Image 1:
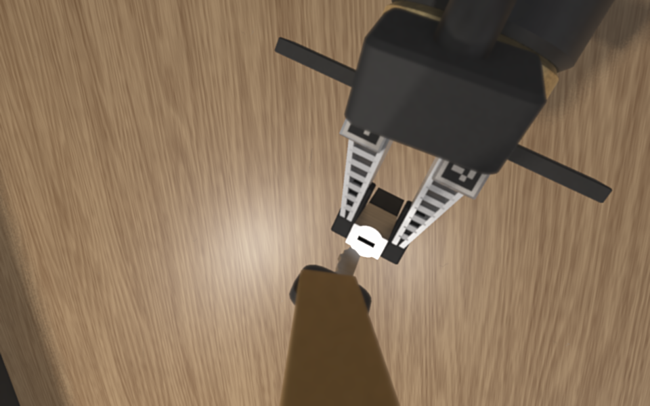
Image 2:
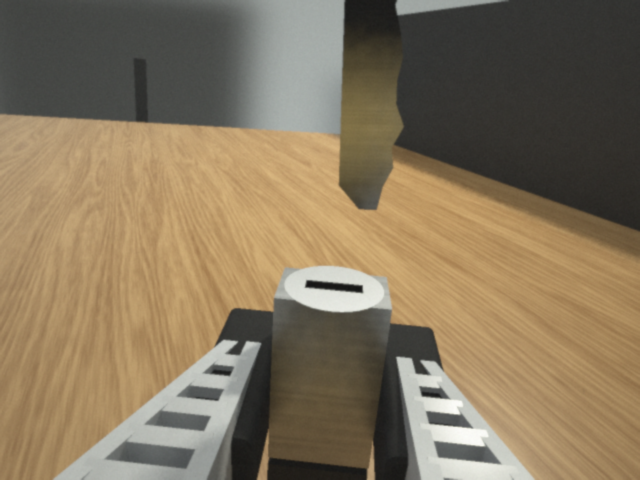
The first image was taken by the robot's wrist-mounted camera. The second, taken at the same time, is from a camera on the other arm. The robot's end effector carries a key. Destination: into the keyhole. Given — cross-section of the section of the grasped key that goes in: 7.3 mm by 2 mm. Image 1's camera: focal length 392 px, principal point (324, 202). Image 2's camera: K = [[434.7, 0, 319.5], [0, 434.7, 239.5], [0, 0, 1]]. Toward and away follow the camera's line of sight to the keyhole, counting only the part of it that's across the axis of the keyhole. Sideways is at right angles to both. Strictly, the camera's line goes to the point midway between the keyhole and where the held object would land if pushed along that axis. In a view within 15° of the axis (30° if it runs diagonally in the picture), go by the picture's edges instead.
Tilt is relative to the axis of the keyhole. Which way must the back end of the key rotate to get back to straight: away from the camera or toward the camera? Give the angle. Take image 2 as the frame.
Away from the camera, 7.0°
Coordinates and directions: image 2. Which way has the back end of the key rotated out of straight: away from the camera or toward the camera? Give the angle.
Toward the camera, 7.0°
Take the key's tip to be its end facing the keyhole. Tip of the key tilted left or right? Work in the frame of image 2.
Right
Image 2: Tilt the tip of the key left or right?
Left
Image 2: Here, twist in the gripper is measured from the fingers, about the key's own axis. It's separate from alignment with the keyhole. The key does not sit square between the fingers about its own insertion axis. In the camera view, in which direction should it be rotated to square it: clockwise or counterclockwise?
Counterclockwise
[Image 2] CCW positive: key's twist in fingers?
-12.6°
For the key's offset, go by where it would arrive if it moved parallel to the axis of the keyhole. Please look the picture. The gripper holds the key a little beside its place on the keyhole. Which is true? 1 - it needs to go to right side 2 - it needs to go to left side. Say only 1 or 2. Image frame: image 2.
2
